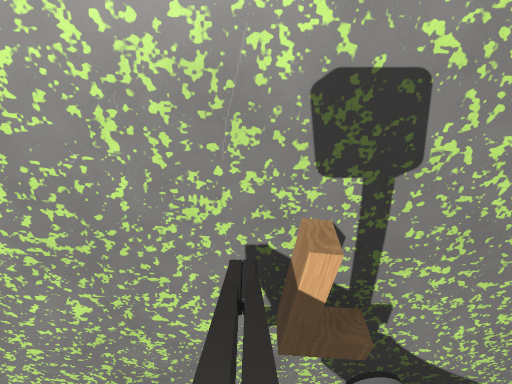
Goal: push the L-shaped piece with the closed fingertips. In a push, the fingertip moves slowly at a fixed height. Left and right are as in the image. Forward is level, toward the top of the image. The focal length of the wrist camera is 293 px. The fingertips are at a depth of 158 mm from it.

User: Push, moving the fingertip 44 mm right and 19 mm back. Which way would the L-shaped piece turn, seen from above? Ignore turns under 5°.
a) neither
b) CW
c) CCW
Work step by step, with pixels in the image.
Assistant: The push goes from [243, 267] to [320, 289].
In the image, it goes mostly right.
The center of mass is at [313, 305]. Projected to the push's height, it's at [315, 317].
The push's line passes above the center of mass.
Pushing right, above the center of mass, turns it clockwise.
Answer: b
